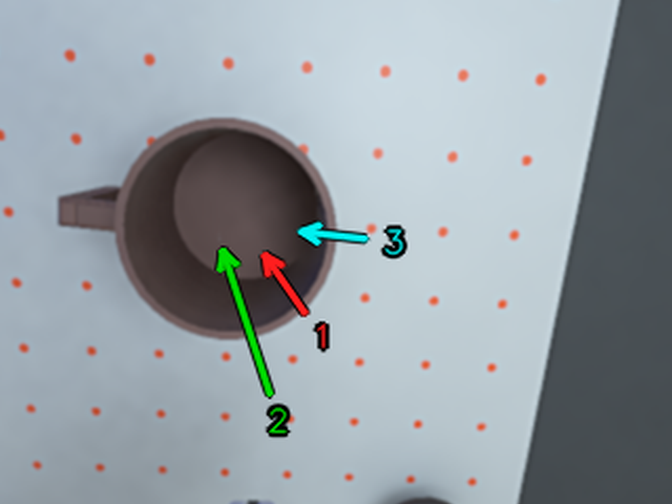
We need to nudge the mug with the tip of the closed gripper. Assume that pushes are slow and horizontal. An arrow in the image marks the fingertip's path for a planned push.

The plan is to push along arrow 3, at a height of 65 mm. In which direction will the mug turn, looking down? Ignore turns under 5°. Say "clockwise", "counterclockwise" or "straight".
straight
